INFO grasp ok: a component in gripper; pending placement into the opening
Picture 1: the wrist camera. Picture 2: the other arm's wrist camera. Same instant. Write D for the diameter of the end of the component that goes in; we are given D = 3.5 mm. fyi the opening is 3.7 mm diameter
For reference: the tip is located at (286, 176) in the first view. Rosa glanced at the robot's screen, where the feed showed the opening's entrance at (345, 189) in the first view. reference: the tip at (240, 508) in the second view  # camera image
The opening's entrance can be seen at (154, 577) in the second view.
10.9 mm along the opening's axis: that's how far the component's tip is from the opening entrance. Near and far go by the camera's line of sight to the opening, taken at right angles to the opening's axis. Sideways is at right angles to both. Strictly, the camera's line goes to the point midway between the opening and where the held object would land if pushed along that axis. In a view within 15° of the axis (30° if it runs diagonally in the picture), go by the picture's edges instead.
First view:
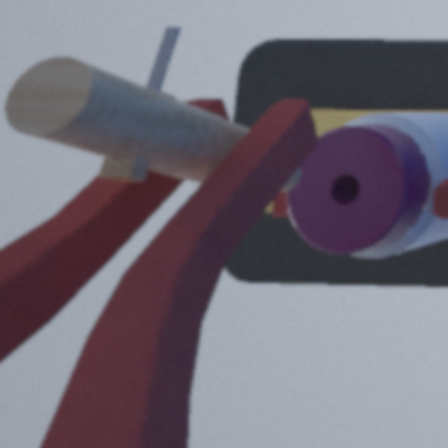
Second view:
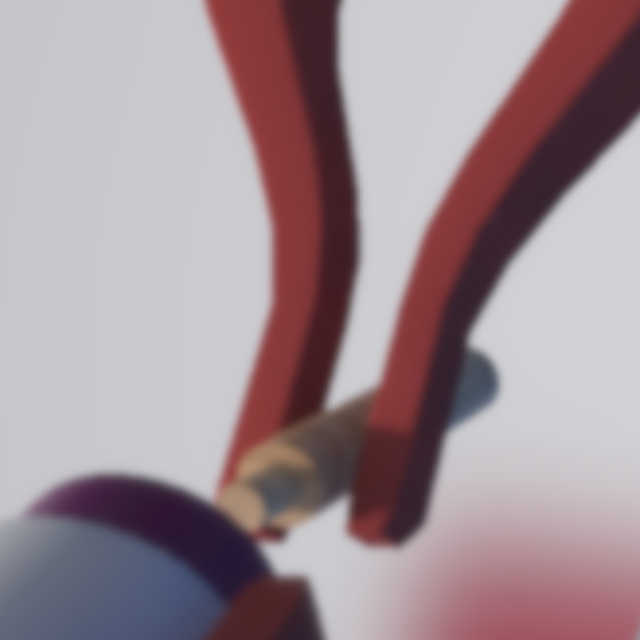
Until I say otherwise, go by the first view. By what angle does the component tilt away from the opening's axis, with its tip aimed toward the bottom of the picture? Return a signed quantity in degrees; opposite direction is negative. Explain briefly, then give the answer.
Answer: Tip at (286, 176)
30 mm back along its center line: (83, 107)
If it were straight, that would be at (35, 205)
The difference has a component of 92.8 px toward the top of the picture
At about 12.77 px/mm, that's 92.8 / 12.77 = 7.3 mm
Its back end leans asin(7.3 / 30) = 14° that way, so its tip points toward the bottom of the picture
So: 14
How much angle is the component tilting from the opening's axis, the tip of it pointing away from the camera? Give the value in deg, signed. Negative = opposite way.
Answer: 6
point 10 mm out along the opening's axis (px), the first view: (293, 197)
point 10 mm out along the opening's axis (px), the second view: (234, 486)
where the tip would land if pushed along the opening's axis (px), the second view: (156, 608)
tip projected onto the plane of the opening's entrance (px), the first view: (342, 170)
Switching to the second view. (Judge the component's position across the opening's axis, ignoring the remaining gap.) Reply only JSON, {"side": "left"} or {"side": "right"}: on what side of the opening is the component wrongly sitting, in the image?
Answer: {"side": "right"}
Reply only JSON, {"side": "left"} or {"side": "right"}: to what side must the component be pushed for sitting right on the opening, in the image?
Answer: {"side": "left"}
